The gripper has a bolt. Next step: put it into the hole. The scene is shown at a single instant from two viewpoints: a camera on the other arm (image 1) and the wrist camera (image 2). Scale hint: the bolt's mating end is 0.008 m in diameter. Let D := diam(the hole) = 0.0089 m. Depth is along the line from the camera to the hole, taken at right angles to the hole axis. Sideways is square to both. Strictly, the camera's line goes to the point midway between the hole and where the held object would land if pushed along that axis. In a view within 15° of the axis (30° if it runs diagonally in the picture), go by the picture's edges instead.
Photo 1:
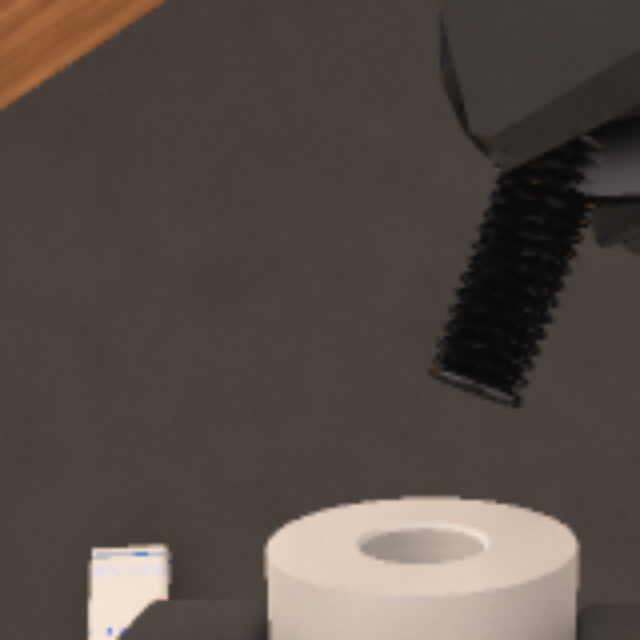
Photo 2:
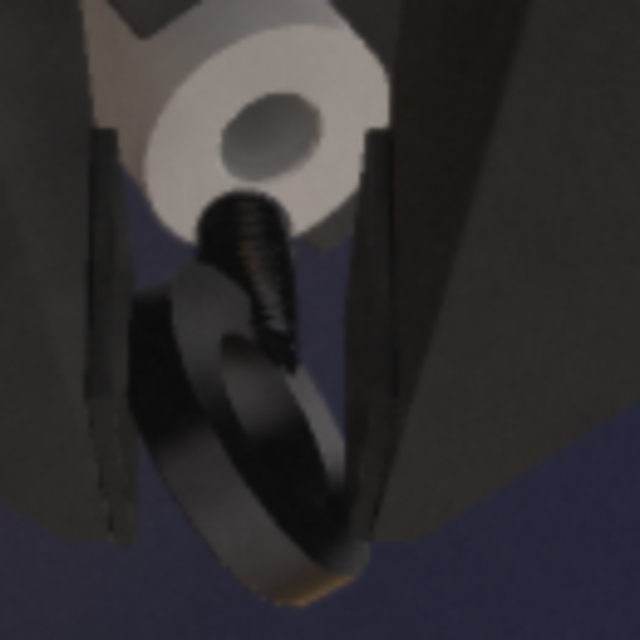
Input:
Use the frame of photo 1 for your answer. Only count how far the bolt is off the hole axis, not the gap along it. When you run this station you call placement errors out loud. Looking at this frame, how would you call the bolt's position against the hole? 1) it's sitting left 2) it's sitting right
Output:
2
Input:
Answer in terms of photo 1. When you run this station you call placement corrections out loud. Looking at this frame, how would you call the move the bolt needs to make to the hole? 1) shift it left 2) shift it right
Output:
1
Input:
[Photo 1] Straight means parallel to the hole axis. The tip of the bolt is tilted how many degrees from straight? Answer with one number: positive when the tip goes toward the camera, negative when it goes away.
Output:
+15°
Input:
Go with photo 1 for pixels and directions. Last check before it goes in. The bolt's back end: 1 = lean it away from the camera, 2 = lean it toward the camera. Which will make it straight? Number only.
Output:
2
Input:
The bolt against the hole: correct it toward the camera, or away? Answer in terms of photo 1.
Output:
toward the camera
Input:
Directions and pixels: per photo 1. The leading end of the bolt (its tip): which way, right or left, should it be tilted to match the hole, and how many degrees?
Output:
Right, 21°
